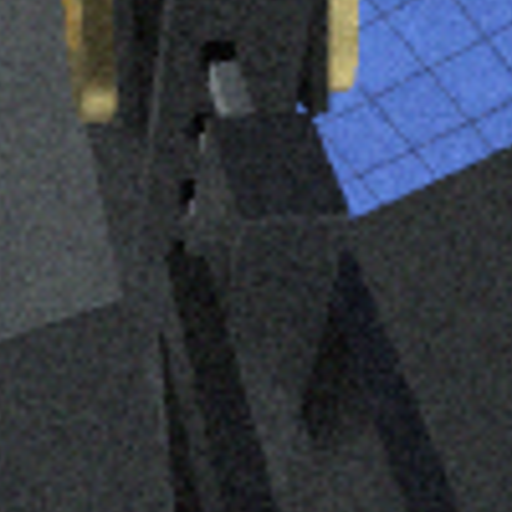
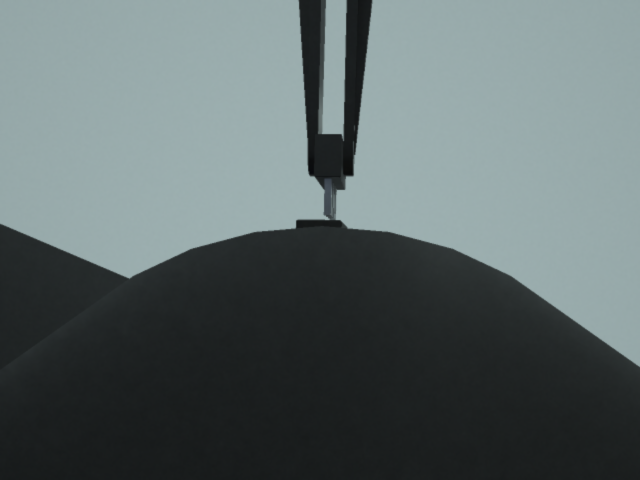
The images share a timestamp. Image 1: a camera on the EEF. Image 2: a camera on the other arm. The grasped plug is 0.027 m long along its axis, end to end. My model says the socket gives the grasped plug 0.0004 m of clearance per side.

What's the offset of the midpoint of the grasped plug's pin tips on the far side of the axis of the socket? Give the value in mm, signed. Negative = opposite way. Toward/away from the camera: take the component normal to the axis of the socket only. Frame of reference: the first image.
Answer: 0
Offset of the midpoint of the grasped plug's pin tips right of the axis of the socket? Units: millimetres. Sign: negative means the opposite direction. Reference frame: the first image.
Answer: 0
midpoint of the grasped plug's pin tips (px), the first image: [206, 176]
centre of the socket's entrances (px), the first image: [203, 161]
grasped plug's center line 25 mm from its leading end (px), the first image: [259, 356]
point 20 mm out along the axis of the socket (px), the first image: [245, 297]
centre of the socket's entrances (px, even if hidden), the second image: [329, 223]
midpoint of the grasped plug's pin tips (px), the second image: [330, 217]
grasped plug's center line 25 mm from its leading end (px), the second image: [332, 150]
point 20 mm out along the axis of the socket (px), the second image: [331, 169]
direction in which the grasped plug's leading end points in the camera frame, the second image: [-0.03, 1.00, -0.02]
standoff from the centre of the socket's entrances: 2 mm
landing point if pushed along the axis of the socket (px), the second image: [330, 223]
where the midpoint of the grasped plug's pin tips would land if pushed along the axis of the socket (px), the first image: [202, 163]
